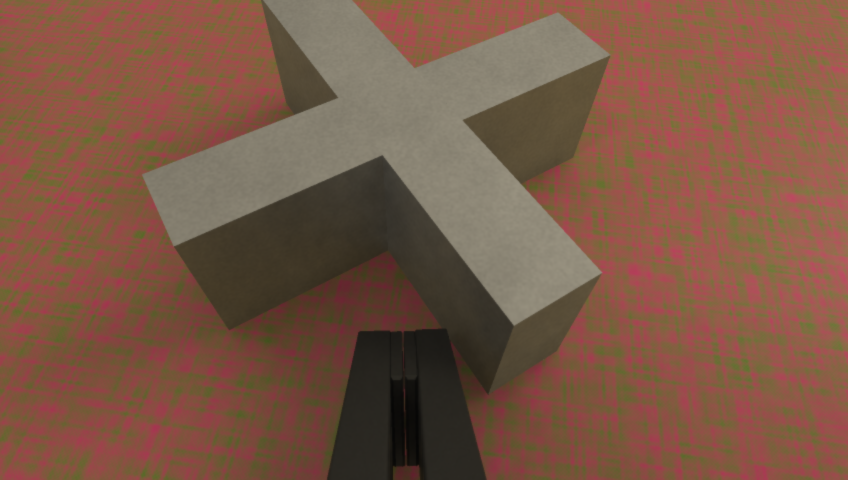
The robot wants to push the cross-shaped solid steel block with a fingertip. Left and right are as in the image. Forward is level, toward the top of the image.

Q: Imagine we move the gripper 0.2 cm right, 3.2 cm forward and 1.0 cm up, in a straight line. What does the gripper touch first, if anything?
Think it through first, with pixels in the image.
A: Path of the gripper's tip: [403, 372] to [414, 204]
Height above the table: 1.0 cm to 1.9 cm
After 0.9 cm, a finger hits the cross-shaped solid steel block at [447, 283].
Answer: The cross-shaped solid steel block

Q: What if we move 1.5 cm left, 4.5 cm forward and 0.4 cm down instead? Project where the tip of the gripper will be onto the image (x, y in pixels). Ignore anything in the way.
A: [346, 197]

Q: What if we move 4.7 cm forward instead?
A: [407, 179]
